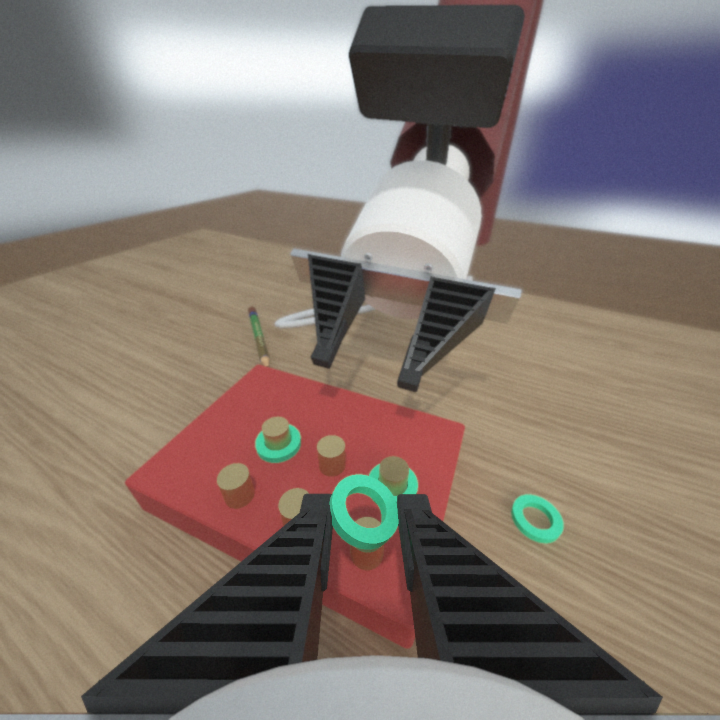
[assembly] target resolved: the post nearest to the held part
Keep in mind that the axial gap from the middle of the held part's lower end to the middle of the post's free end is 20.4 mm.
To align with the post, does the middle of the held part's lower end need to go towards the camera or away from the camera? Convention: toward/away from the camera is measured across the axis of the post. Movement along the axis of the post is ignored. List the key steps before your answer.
Lower end at [361, 512], post at [367, 533]
Gap along the axis ≈ 20.4 mm
Pushed straight on, it lands at [361, 543]
Its miss has a component of 9.8 px towards the camera
Scale that way ≈ 2.79 px/mm
Offset = 9.8 / 2.79 = 3.5 mm
Answer: Away

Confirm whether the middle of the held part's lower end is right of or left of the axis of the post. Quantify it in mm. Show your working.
Lower end at [361, 512], post at [367, 533]
Gap along the axis ≈ 20.4 mm
Pushed straight on, it lands at [361, 543]
Its miss has a component of 5.8 px left
Scale that way ≈ 2.74 px/mm
Offset = 5.8 / 2.74 = 2.1 mm
Answer: Left, 2.1 mm

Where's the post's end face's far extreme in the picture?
[367, 516]

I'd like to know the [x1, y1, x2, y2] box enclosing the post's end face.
[349, 516, 385, 552]

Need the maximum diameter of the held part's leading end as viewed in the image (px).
73 px

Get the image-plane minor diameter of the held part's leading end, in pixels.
60 px

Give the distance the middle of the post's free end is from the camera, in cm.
13.9 cm

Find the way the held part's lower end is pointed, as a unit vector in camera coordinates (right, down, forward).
[-0.34, 0.76, 0.55]

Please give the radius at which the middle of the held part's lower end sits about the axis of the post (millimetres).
4.1 mm
